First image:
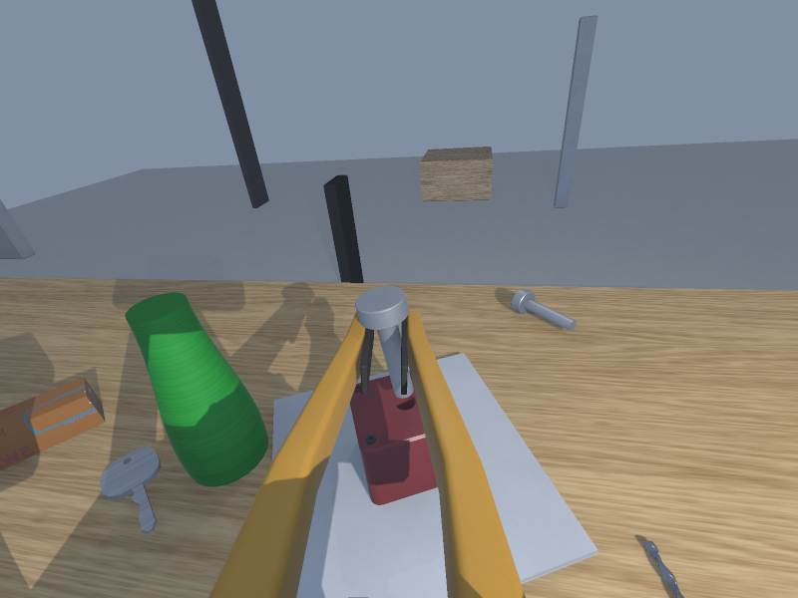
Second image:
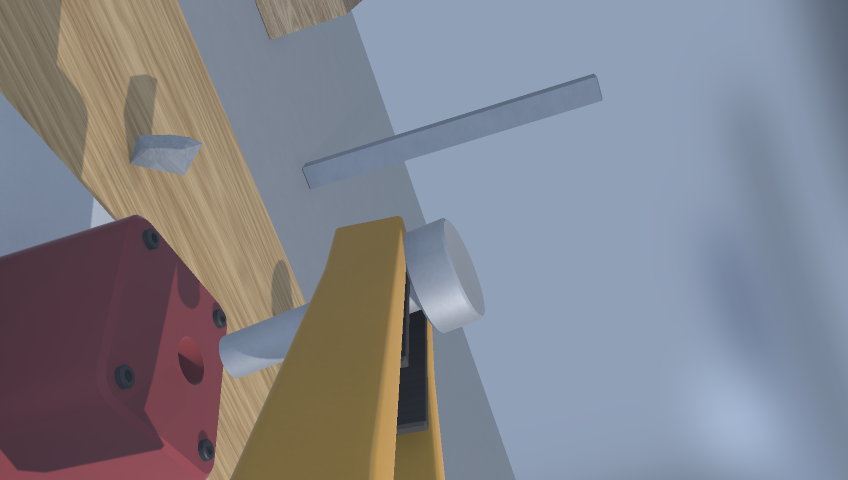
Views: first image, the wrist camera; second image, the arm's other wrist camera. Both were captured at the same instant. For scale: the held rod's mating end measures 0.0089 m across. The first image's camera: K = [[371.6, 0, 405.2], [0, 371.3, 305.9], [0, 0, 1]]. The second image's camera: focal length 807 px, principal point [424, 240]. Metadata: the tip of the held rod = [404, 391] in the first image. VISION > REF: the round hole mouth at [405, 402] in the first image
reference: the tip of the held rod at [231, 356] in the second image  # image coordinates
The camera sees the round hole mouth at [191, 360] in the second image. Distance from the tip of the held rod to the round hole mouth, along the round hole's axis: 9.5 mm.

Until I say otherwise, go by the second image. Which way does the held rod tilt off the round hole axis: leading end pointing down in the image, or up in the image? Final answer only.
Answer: Down
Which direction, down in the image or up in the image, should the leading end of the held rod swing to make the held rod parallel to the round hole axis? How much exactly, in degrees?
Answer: Up, 5 degrees
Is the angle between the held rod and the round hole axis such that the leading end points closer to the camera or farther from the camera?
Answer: Farther
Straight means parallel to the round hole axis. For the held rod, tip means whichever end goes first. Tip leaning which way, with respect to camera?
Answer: Away from the camera.
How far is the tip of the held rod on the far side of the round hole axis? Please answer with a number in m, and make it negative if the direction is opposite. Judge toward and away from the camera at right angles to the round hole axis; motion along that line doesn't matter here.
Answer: -0.0018
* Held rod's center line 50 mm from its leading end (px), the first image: [380, 299]
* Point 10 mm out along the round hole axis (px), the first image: [403, 386]
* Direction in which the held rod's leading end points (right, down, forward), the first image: [0.18, 0.83, 0.52]
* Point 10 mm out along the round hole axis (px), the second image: [236, 348]
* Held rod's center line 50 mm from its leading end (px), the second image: [461, 268]
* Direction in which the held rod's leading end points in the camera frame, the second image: [-0.91, 0.36, 0.22]
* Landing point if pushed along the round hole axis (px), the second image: [188, 368]
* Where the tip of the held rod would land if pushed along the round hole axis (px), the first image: [405, 405]
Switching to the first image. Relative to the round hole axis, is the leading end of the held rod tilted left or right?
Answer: Right
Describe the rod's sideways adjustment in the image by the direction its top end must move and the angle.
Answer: Right, 6°
